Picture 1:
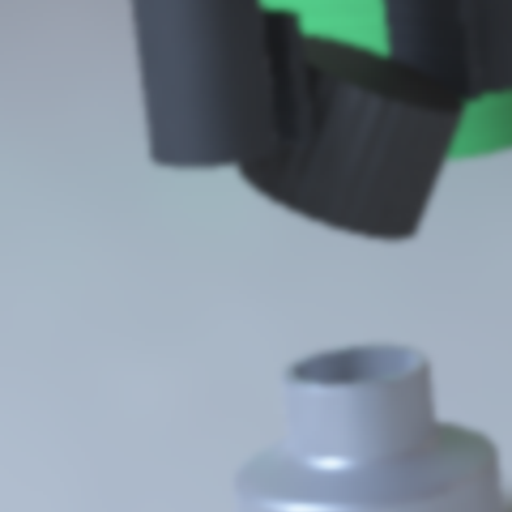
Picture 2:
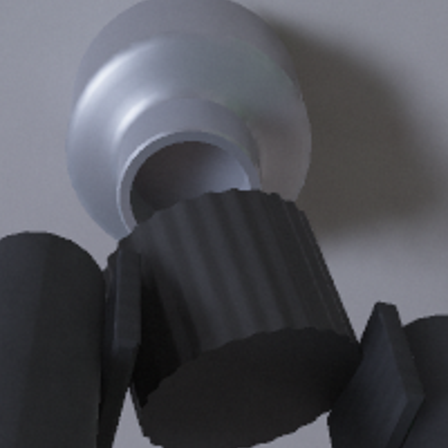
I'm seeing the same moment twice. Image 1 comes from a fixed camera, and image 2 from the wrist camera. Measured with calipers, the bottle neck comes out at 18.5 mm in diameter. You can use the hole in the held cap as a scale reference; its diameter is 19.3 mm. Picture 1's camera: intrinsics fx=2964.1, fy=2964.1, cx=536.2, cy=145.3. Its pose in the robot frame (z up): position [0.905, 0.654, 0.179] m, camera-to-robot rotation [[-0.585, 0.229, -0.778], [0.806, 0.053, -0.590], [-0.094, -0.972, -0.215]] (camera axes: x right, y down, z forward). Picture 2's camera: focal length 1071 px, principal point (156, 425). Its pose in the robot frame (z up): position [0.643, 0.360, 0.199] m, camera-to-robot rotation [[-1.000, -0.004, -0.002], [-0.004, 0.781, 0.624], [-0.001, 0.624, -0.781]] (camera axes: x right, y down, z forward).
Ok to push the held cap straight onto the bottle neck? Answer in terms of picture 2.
No. Swing the held cap's back end 13° to the left and 24° nearer to the camera, pivoting on its leading end. Move the held cap 1.4 mm to the left and 2.5 mm further from the camera. Then guide it straight on.

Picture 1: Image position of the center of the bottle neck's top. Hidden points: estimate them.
(354, 365)

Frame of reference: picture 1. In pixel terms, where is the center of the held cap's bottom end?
(326, 199)

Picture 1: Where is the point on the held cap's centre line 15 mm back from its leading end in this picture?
(370, 88)

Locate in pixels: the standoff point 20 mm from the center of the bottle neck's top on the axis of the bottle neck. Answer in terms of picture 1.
(337, 208)

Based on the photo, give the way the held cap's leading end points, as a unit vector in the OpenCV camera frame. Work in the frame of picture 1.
[-0.37, 0.90, 0.22]

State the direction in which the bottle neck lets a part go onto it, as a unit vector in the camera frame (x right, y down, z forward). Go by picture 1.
[0.09, 0.97, 0.22]

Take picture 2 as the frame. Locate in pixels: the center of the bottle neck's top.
(190, 198)

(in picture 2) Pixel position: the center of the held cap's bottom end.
(206, 264)

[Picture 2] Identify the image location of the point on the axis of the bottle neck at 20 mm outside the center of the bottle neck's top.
(194, 281)

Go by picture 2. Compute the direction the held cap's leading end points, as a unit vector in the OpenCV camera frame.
[-0.25, -0.85, 0.46]

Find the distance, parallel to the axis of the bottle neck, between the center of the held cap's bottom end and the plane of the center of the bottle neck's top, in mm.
20.7 mm

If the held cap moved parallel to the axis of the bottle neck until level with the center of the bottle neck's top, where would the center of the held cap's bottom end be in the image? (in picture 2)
(200, 179)

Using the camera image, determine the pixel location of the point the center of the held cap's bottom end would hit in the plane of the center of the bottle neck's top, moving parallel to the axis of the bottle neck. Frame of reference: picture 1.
(345, 360)

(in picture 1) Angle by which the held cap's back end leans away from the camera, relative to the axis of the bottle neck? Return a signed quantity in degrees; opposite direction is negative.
-4

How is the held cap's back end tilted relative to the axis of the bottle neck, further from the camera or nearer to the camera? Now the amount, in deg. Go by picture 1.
nearer, 4°
